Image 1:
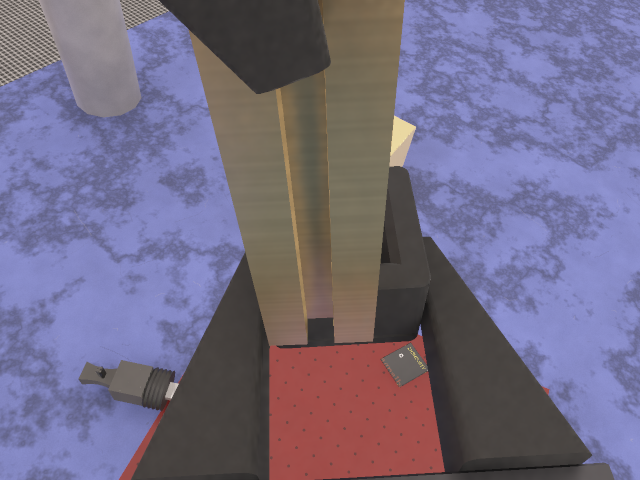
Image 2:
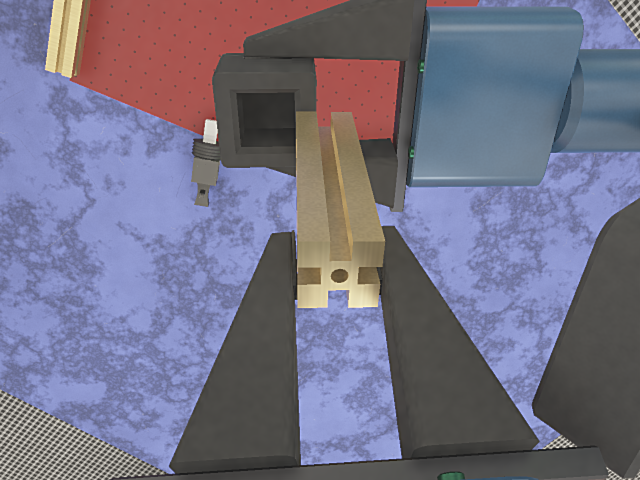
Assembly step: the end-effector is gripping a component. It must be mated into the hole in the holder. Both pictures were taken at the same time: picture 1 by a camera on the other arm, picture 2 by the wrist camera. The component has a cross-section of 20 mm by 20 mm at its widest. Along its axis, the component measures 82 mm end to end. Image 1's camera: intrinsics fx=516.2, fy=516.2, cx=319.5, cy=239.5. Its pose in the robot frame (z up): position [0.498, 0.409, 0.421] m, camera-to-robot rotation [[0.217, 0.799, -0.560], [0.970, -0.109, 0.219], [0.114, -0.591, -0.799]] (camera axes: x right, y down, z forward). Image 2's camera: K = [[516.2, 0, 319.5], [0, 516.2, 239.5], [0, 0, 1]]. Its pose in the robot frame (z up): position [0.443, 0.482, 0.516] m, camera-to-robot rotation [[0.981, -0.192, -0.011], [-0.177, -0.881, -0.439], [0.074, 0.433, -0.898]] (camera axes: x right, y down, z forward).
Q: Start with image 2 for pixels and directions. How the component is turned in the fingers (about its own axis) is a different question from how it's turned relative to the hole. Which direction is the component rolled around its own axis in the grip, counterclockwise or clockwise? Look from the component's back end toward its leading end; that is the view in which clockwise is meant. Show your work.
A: Across its leading end, its midline runs from [295, 137] to [349, 138]
Square in the fingers, that would run from [295, 139] to [350, 136]
So it's rolled about 4° clockwise
Final answer: clockwise
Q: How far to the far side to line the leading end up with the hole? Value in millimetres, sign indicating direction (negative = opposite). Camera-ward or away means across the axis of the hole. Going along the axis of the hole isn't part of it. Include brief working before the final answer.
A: Image 2: leading end at [323, 137], hole at [266, 122]
Image 1: leading end at [319, 299], hole at [340, 223]
Let g be the gap along the axis, d the offset away from image 2's camera, and s the offset to the right in image 2
s ≈ 20.5 mm
In image 2 it looks 2.7 mm out along the axis: 0.37 g + 0.92 d - 0.13 s = 2.7
In image 1 it looks -15.3 mm out along the axis: 0.64 g - 0.04 d - 0.77 s = -15.3
Solving: g = 1.1 mm, d = 5.4 mm
Final answer: -5.4
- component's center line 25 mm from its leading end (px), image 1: [313, 220]
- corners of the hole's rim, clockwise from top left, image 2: [235, 95], [294, 94], [295, 148], [240, 149]
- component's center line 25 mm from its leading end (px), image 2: [326, 168]
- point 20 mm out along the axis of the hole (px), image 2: [264, 145]
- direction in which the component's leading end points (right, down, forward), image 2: [-0.04, -0.56, 0.82]
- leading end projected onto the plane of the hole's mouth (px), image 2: [322, 136]
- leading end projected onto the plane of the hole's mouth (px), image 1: [319, 301]
